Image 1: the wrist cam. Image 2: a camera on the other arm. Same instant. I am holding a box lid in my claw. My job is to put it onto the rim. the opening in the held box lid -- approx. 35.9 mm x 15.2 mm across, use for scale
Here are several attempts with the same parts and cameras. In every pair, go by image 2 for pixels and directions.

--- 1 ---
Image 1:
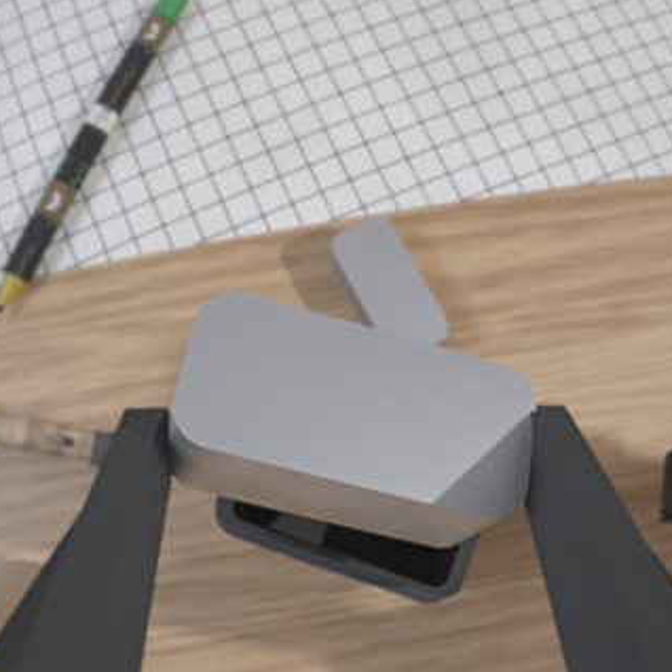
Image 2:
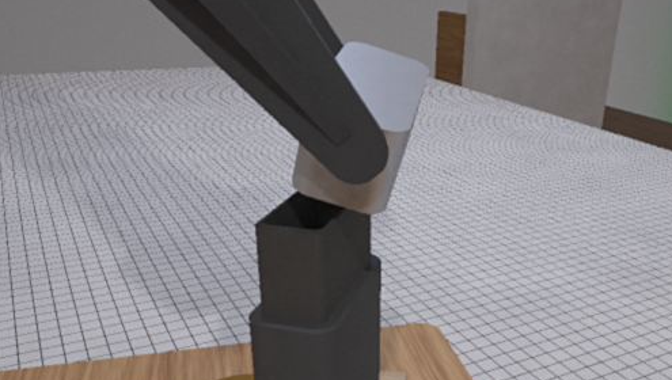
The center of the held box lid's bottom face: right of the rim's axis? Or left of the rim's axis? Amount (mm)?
right, 7.5 mm

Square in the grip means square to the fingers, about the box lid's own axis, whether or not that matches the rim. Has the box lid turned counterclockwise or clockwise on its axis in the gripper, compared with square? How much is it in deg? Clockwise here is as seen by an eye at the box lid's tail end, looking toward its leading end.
clockwise, 11 degrees

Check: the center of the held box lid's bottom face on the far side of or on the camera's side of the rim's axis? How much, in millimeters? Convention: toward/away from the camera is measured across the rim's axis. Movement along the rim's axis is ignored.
far side, 2.9 mm

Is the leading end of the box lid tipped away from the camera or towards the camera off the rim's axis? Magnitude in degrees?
away, 12 degrees

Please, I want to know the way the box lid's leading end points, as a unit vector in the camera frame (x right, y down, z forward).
[-0.27, 0.76, 0.58]

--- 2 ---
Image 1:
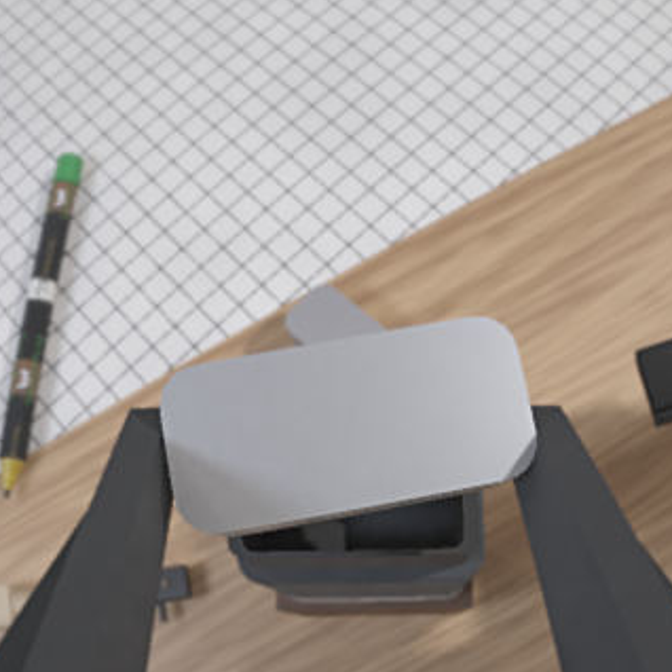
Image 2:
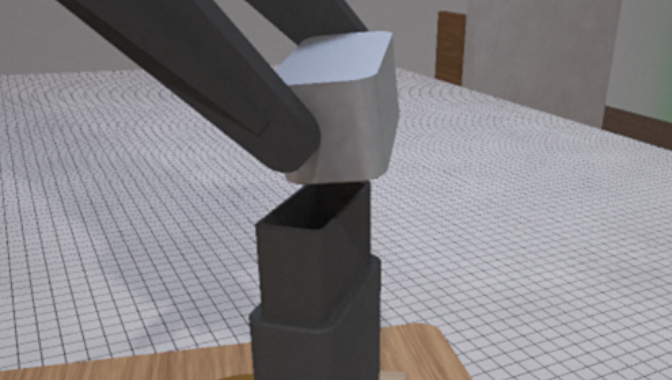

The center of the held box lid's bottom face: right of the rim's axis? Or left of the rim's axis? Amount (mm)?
right, 6.0 mm

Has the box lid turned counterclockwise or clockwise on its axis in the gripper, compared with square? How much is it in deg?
counterclockwise, 10 degrees

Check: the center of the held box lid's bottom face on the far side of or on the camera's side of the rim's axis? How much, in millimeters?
camera's side, 1.9 mm

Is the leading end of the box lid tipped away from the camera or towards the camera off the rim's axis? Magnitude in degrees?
away, 4 degrees

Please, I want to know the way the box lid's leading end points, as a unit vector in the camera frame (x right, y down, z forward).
[0.08, 0.85, 0.52]

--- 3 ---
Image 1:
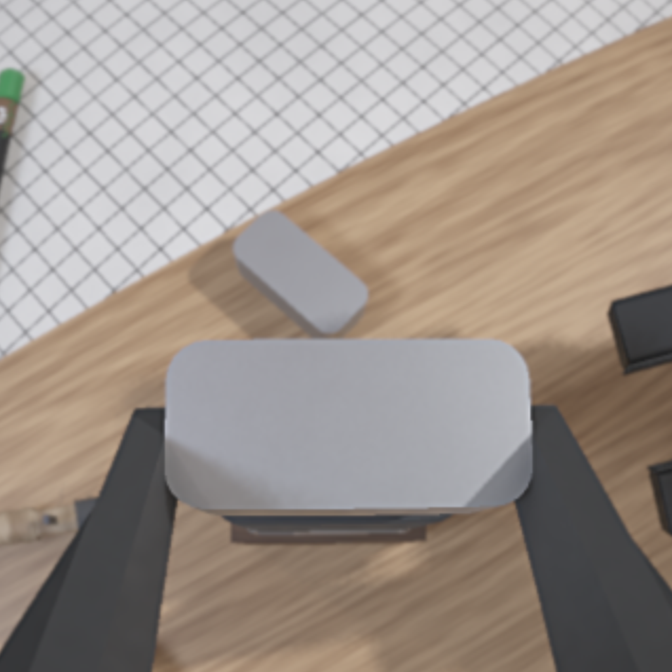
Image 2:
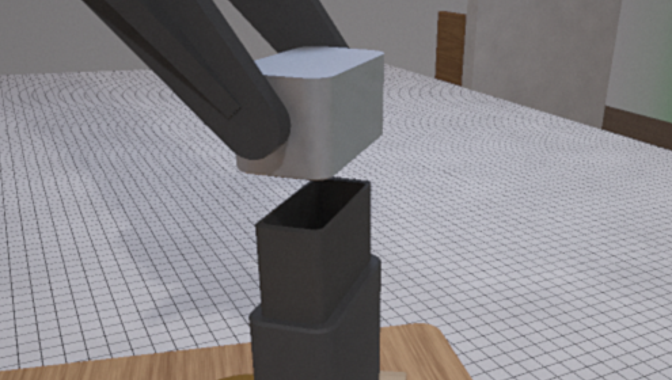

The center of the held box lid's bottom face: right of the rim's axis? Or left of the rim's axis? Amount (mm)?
0.0 mm

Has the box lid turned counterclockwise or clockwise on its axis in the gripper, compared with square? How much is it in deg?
0 degrees

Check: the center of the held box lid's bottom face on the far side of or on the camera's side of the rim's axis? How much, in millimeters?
0.0 mm

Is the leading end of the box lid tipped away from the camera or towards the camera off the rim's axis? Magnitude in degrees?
0 degrees

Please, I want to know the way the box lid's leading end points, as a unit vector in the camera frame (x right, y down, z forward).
[-0.04, 0.89, 0.45]

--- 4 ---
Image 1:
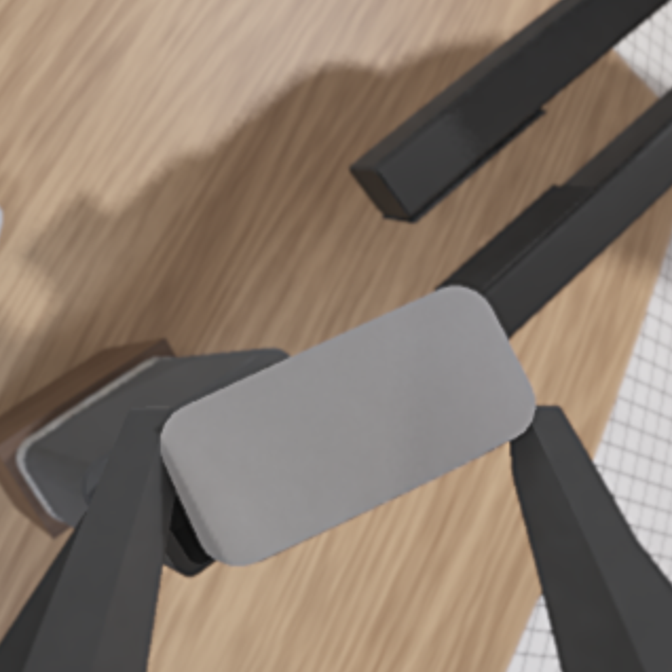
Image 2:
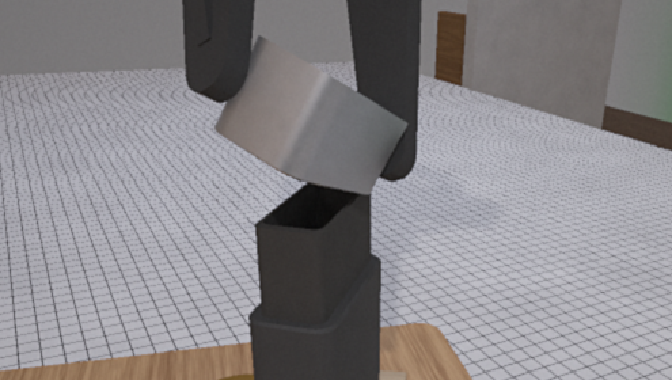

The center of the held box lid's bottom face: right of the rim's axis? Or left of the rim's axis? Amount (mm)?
left, 3.2 mm

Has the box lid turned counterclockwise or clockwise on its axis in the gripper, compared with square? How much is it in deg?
counterclockwise, 25 degrees

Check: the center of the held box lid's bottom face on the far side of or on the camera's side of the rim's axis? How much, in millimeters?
camera's side, 6.5 mm

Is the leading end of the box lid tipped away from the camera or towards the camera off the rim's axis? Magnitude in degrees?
towards, 9 degrees

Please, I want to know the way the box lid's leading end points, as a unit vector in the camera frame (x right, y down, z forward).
[-0.49, 0.85, 0.19]

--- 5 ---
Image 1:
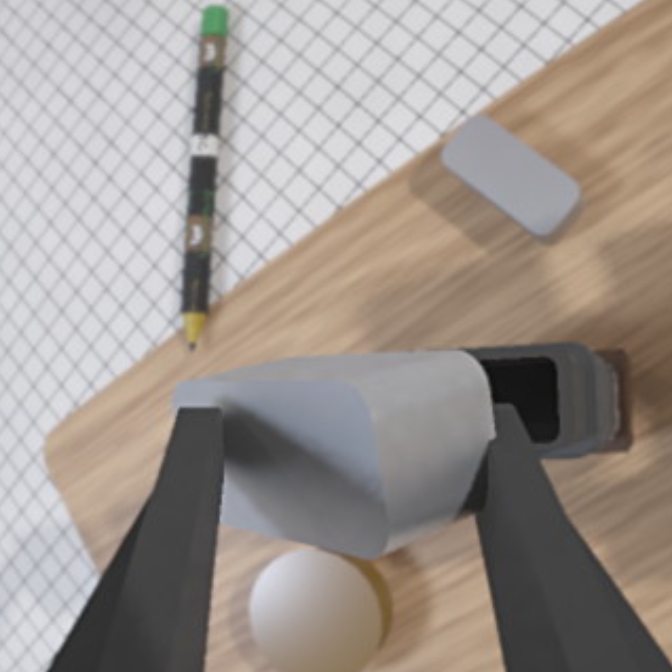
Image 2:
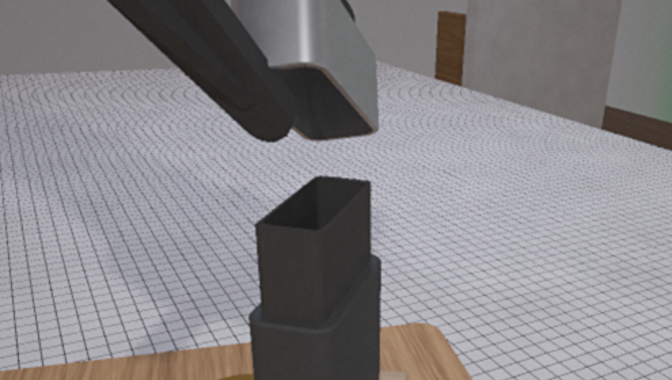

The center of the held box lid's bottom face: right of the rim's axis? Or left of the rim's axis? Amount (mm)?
left, 0.4 mm

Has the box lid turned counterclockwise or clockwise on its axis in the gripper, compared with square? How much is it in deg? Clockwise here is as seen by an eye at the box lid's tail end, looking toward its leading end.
counterclockwise, 15 degrees

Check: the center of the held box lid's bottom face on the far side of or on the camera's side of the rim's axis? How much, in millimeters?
far side, 5.9 mm

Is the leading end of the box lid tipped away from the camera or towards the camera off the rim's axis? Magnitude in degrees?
towards, 33 degrees

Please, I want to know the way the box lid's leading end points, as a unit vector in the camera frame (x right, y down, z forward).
[0.05, 0.99, -0.11]

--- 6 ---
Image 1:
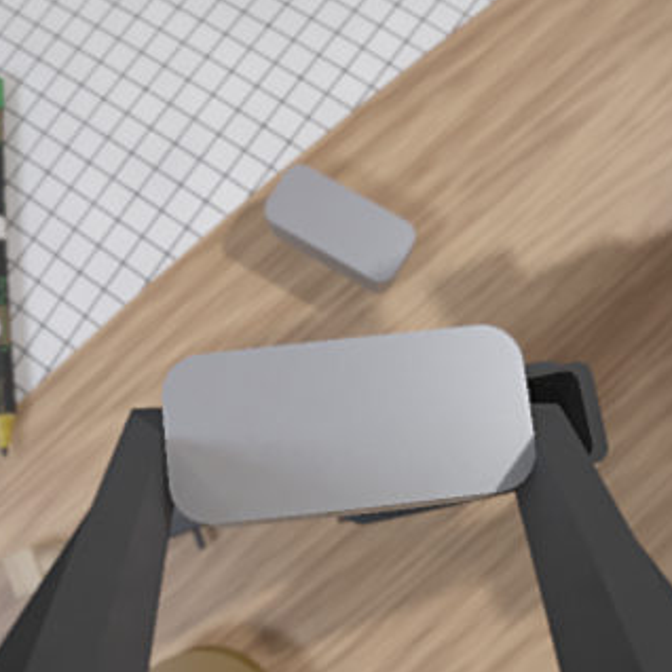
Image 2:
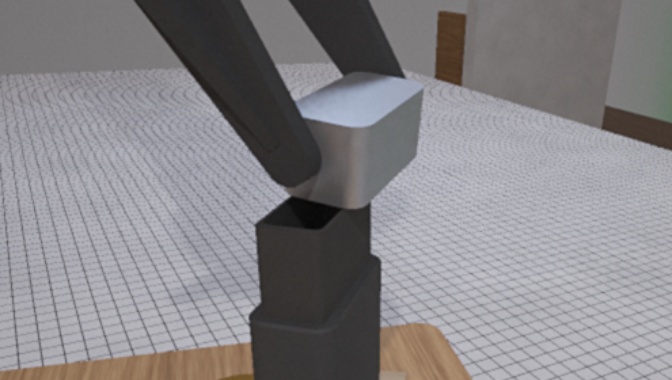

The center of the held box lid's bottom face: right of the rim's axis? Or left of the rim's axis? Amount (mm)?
right, 7.8 mm

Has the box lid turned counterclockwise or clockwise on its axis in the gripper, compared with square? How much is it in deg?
counterclockwise, 6 degrees

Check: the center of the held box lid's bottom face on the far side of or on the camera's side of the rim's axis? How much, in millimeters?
far side, 14.4 mm

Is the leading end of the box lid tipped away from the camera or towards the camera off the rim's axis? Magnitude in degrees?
away, 6 degrees

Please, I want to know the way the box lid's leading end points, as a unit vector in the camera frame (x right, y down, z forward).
[-0.10, 0.85, 0.52]
